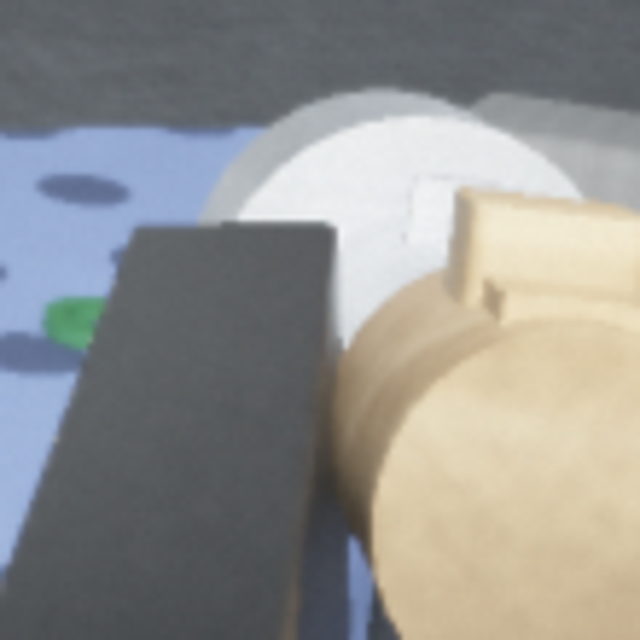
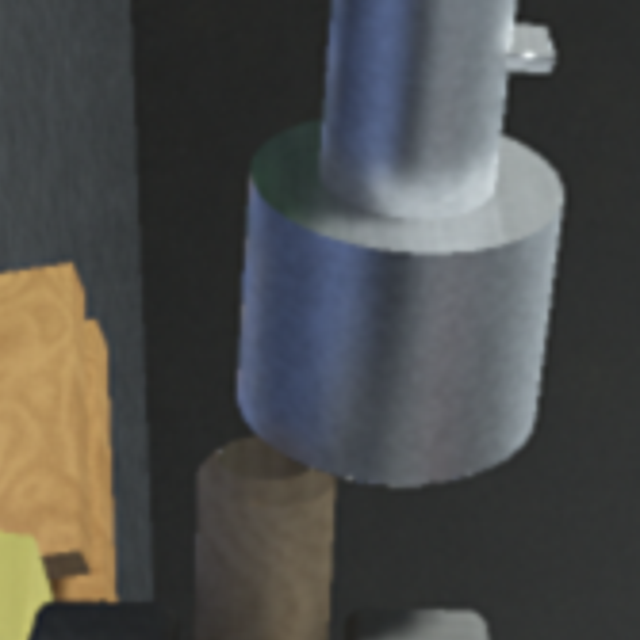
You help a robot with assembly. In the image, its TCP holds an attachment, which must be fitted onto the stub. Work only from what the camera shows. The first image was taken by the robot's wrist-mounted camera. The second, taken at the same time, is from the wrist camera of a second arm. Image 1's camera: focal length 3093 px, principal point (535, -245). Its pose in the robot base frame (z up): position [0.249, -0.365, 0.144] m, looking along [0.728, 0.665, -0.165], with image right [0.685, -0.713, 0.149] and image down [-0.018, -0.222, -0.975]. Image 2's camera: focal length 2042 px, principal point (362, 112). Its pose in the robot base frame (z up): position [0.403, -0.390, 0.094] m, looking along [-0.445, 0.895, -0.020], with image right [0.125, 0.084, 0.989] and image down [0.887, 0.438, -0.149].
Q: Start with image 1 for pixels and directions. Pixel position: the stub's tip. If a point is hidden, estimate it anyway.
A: (468, 441)
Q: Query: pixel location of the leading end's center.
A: (378, 282)
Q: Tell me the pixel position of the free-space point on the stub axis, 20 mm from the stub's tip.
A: (464, 525)
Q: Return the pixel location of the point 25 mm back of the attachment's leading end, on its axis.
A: (439, 359)
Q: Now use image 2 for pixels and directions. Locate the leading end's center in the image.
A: (385, 401)
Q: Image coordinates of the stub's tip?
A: (267, 457)
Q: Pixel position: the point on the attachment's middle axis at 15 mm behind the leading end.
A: (404, 202)
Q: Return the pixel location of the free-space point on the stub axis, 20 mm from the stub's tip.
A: (278, 161)
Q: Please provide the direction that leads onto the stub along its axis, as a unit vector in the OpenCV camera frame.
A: [-0.05, 0.96, 0.28]
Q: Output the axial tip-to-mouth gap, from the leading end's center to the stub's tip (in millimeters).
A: 1.5
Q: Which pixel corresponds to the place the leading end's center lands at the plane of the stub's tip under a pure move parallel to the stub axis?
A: (384, 422)
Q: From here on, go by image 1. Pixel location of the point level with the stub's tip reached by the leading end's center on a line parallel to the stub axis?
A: (379, 278)
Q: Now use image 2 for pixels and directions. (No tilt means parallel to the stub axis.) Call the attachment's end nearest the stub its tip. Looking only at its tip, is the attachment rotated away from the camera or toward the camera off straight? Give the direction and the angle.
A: Away from the camera, 8°
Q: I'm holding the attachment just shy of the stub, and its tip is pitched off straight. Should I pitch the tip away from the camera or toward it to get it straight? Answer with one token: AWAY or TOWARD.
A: TOWARD
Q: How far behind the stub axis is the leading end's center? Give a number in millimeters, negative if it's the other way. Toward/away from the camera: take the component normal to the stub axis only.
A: +6.1
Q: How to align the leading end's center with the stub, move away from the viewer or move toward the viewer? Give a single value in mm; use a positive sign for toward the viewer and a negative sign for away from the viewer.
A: +6.1
